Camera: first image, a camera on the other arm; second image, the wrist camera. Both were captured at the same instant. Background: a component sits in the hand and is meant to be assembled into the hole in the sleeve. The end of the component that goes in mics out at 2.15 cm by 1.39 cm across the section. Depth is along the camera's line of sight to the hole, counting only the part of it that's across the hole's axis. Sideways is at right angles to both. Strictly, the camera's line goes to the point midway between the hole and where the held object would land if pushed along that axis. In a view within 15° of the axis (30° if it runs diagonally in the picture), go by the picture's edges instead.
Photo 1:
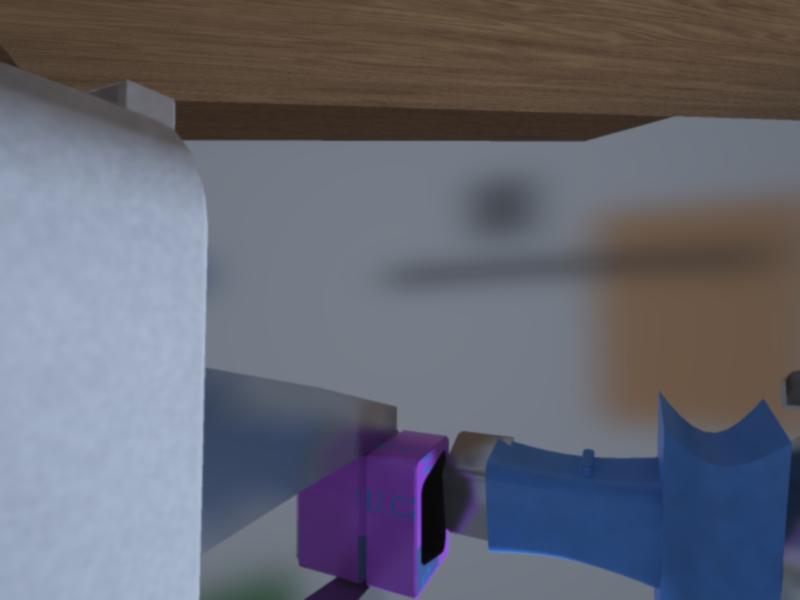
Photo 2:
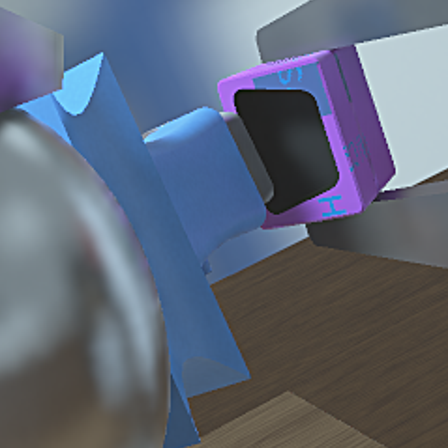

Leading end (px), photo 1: (453, 485)
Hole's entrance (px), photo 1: (434, 511)
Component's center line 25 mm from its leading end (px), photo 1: (569, 505)
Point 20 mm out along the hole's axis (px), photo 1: (534, 531)
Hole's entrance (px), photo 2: (287, 145)
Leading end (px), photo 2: (225, 164)
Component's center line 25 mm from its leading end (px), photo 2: (167, 200)
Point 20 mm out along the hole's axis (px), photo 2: (248, 171)
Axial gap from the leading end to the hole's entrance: 0.1 mm
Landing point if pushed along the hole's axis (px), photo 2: (225, 164)
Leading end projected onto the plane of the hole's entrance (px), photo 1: (453, 485)
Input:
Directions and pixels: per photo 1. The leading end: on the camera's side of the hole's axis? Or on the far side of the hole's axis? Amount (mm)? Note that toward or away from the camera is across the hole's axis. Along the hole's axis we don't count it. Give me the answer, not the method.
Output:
10.6 mm to the far side
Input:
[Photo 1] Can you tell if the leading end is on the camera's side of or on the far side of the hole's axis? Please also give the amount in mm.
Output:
10.6 mm to the far side
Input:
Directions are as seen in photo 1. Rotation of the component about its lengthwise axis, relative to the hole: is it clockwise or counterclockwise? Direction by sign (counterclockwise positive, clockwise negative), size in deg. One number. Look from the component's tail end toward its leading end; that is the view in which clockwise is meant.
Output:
10
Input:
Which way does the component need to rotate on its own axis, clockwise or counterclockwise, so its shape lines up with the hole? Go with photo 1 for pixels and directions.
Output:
Clockwise
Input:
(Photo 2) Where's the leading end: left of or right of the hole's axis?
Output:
Left
